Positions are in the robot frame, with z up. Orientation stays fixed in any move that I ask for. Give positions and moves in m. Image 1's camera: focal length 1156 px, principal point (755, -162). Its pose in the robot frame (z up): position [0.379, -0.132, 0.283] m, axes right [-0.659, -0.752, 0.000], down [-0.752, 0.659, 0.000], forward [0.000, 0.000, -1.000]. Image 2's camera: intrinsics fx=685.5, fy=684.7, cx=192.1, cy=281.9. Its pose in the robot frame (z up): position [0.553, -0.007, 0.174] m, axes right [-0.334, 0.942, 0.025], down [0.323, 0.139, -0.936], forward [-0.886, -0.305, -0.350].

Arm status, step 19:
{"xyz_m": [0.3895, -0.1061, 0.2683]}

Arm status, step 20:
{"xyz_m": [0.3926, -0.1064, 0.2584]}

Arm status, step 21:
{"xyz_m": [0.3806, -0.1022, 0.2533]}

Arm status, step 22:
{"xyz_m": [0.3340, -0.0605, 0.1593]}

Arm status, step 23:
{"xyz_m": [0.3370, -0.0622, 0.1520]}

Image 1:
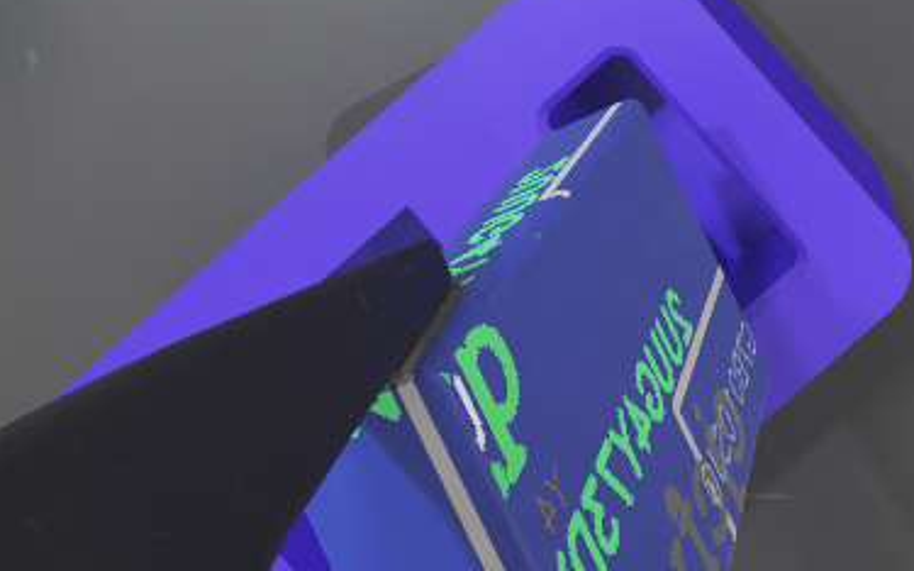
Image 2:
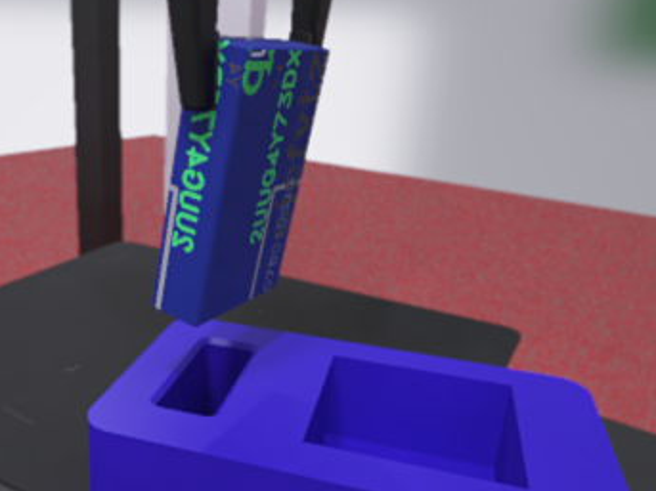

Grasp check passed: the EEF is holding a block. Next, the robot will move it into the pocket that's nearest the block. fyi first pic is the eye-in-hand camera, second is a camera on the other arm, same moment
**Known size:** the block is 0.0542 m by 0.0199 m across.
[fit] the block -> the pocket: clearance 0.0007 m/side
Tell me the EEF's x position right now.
0.3370

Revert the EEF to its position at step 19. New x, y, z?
[0.3895, -0.1061, 0.2683]
